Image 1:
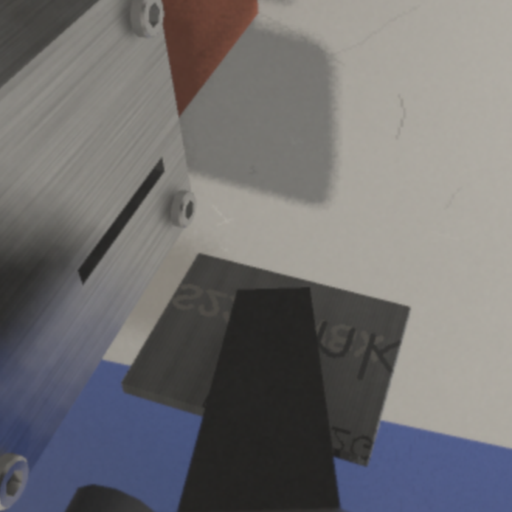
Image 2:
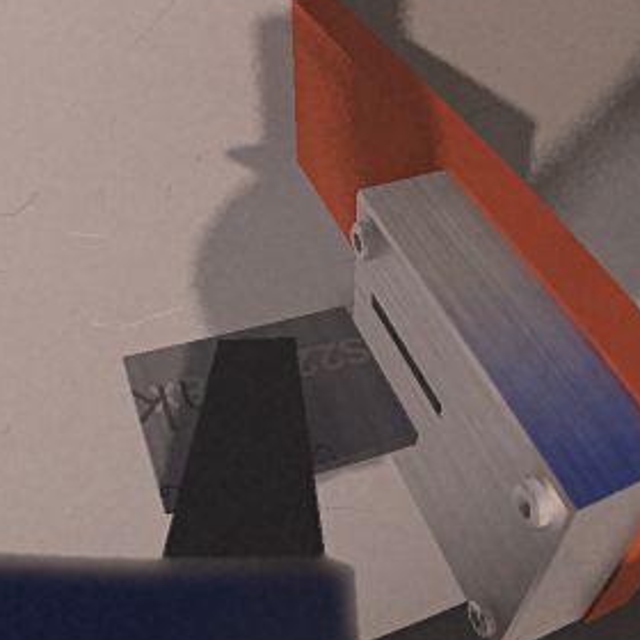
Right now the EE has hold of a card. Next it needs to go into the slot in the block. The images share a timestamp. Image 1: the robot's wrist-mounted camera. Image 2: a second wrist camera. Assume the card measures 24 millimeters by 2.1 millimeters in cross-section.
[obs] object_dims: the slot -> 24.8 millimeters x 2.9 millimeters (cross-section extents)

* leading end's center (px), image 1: (162, 317)
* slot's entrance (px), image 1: (125, 216)
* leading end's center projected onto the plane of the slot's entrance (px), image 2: (436, 352)
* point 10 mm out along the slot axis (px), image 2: (342, 370)
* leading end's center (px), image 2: (379, 370)
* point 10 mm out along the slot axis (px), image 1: (190, 228)
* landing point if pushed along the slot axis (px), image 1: (108, 304)

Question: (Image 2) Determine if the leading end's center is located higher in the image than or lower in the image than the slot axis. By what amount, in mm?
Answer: lower, 2 mm
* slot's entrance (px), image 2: (404, 351)
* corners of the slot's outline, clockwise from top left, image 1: (161, 156), (164, 171), (82, 285), (77, 270)

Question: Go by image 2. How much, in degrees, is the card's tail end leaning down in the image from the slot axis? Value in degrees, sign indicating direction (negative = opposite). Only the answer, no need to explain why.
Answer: -1.9

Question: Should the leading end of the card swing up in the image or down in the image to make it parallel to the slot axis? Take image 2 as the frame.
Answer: up
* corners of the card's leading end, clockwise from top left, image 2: (345, 305), (419, 434), (417, 444), (344, 316)
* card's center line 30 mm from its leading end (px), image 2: (156, 427)

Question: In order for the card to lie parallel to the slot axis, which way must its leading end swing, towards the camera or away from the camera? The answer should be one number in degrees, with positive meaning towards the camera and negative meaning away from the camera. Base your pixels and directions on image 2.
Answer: 2.9

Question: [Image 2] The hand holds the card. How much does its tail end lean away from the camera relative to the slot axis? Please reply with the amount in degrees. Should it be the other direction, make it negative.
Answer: -2.9
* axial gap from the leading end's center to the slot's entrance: 8 mm
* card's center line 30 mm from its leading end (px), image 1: (376, 376)

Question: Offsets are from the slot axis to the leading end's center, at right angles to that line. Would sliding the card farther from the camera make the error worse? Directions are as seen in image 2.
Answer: No

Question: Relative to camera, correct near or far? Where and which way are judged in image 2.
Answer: Far

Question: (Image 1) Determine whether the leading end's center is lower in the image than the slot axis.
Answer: yes

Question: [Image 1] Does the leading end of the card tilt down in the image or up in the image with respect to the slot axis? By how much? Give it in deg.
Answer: up, 2.5°

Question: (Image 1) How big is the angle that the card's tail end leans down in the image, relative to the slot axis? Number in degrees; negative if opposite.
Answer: 2.5

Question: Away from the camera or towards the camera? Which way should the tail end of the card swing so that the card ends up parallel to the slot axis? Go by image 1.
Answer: towards
